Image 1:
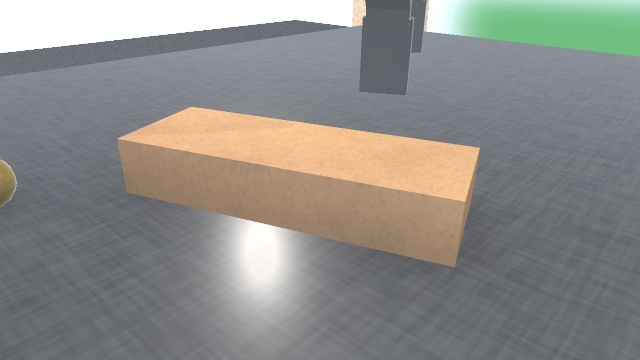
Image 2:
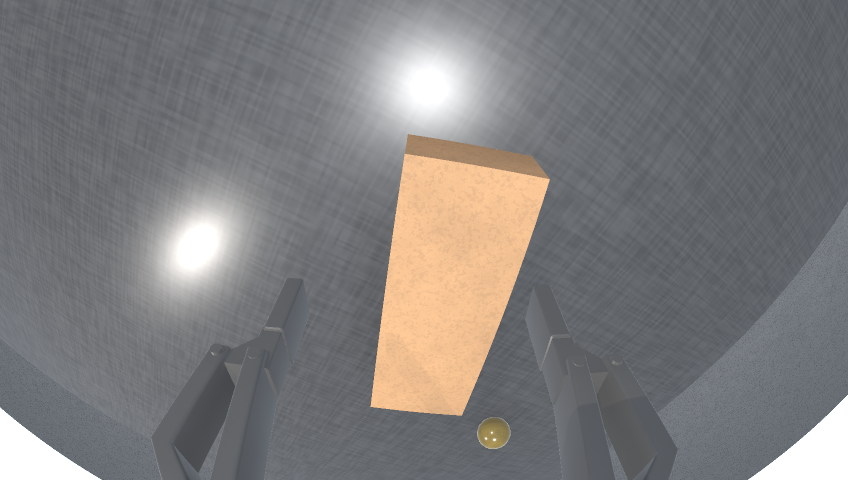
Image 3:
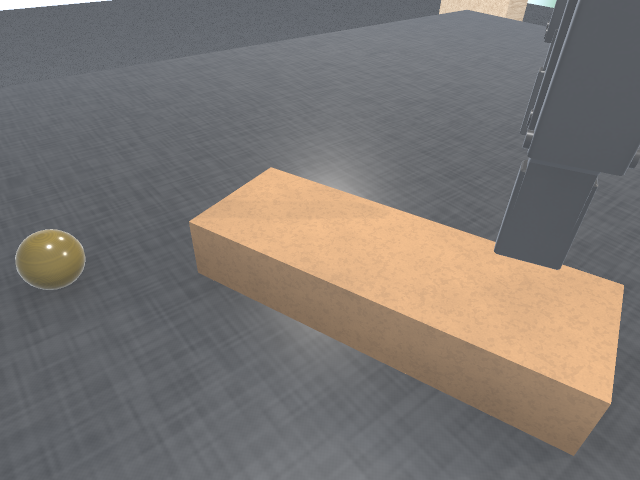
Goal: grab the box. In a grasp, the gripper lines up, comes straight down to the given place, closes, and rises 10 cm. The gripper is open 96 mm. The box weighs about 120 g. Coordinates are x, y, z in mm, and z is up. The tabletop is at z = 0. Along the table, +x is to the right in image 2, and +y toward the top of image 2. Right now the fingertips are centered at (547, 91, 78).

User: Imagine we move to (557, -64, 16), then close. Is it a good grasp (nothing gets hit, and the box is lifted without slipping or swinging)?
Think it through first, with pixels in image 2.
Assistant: Open fingertips: (373, 395) and (491, 397)
Their height above the table: 16 mm
Way in: clear.
The fingers overlap it by 19 mm from their tips.
They meet a corner or a slope.
That's too steep for friction to hold.
Answer: No

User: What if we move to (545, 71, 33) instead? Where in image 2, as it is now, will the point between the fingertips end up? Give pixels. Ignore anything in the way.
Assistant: (415, 276)

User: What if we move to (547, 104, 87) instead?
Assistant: (417, 290)

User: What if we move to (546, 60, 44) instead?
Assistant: (417, 306)

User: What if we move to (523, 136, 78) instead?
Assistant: (351, 206)
